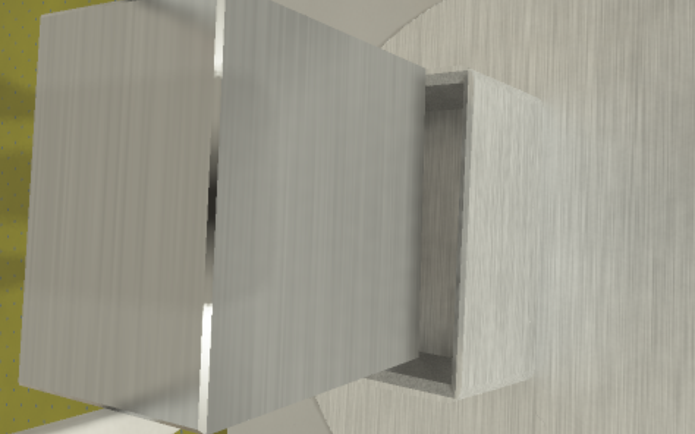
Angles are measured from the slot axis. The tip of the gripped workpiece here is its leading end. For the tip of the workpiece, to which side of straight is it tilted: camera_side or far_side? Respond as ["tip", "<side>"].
["tip", "far_side"]
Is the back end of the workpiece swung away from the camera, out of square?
No
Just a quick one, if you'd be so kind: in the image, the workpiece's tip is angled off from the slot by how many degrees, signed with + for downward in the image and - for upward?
-1.8°
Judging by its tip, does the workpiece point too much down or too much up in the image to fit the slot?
up
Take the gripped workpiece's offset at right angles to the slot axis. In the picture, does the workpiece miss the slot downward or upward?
It misses upward in the picture.
